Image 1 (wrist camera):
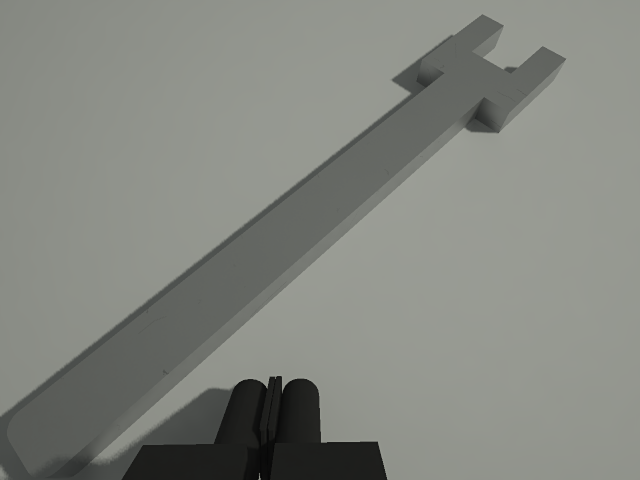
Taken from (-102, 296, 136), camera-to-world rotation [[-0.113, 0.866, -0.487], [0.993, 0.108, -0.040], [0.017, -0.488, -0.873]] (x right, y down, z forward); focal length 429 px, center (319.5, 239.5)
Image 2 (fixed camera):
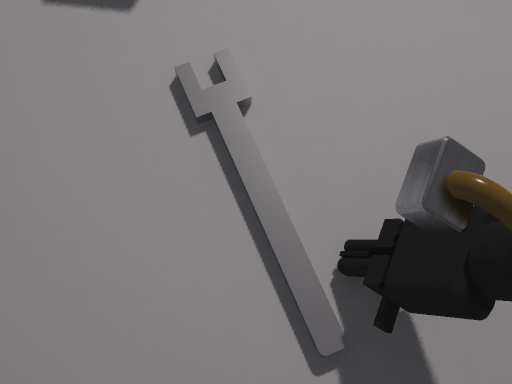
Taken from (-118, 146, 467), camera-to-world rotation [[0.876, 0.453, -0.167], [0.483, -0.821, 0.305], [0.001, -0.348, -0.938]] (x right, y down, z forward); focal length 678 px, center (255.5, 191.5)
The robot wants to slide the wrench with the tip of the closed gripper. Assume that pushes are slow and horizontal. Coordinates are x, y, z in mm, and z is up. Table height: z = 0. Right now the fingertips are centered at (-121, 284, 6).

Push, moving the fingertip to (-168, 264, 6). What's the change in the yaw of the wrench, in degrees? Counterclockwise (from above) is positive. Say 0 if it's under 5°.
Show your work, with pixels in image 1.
The push goes from (276, 401) to (241, 250).
In image 1, it goes mostly up.
The center of mass is at (361, 178).
The push's line passes left of the center of mass.
Pushing up, left of the center of mass, turns it clockwise.
Answer: -13

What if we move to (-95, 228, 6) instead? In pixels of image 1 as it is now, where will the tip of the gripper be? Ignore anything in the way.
(52, 475)
